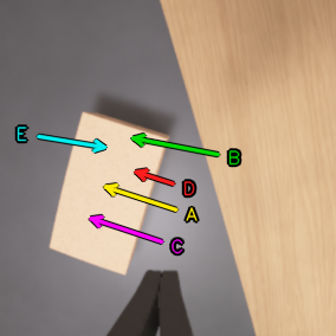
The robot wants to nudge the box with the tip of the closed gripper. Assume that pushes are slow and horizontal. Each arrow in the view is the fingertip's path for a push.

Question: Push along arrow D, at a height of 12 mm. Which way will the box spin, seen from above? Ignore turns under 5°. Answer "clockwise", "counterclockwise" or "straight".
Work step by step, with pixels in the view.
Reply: The push goes from (173, 183) to (136, 172).
In the view, it goes mostly left.
The center of mass is at (108, 192).
The push's line passes above the center of mass.
Pushing left, above the center of mass, turns it counterclockwise.
Answer: counterclockwise
